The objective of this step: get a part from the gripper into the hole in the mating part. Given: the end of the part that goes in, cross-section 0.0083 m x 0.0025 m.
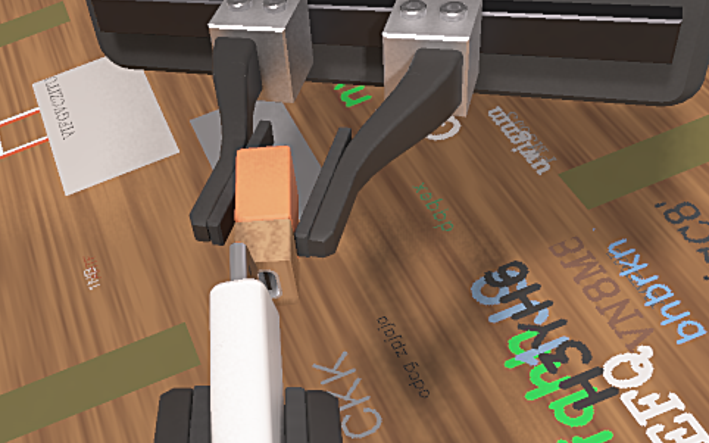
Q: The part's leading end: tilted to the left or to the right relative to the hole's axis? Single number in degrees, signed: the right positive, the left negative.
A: -3
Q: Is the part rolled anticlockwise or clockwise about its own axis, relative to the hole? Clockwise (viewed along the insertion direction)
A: anticlockwise
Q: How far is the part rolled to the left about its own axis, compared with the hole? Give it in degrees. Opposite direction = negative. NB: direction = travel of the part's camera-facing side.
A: +7
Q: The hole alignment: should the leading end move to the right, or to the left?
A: right
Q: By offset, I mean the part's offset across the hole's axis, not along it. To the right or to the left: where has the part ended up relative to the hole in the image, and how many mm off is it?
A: To the left, 3.7 mm
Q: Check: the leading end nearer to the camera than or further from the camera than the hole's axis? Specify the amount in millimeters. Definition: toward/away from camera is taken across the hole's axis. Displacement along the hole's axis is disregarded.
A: 27.2 mm nearer
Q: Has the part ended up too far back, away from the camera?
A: No
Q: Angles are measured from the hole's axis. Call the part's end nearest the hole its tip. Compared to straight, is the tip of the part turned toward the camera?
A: No
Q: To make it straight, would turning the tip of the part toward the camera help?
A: Yes
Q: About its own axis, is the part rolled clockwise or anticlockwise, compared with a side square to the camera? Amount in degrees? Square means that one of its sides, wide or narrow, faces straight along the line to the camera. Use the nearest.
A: 15° anticlockwise
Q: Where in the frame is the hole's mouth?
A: (267, 284)
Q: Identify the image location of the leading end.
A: (243, 258)
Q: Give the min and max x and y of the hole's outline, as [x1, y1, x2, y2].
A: [255, 271, 279, 297]
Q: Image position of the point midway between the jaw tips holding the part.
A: (249, 400)
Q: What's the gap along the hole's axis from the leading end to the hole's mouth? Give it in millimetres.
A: 11.1 mm
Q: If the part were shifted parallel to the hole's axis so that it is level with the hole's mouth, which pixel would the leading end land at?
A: (245, 191)
